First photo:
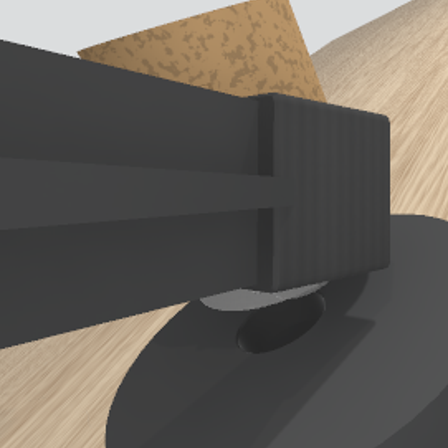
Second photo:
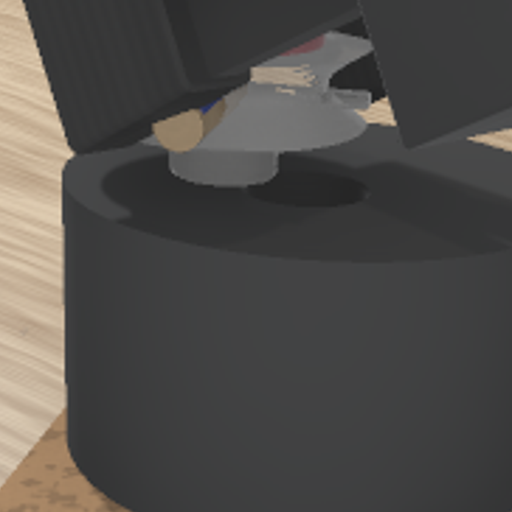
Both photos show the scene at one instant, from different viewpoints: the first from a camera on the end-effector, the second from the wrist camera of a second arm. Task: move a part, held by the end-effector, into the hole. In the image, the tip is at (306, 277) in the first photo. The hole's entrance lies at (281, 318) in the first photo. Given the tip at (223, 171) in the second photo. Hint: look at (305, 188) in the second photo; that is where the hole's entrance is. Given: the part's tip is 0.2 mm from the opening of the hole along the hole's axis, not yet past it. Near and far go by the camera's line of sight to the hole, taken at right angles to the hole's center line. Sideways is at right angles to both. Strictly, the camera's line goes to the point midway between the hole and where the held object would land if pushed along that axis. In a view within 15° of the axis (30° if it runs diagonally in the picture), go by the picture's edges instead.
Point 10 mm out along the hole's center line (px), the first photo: (257, 270)
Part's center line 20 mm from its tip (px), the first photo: (263, 184)
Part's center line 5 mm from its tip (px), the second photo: (224, 132)
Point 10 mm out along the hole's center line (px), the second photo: (310, 105)
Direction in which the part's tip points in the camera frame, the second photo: [-0.05, 0.91, 0.41]
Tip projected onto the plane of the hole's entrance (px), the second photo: (223, 173)
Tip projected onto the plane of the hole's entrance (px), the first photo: (306, 277)
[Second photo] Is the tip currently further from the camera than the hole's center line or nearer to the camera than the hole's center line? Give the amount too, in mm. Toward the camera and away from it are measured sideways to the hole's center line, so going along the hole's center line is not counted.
4.9 mm further
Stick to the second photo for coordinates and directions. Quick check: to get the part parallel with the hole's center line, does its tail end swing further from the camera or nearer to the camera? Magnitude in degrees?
0°
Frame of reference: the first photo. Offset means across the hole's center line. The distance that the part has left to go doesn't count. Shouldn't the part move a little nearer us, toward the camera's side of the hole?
Yes
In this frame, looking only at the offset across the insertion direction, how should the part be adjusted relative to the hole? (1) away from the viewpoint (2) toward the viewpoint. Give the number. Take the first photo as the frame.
2
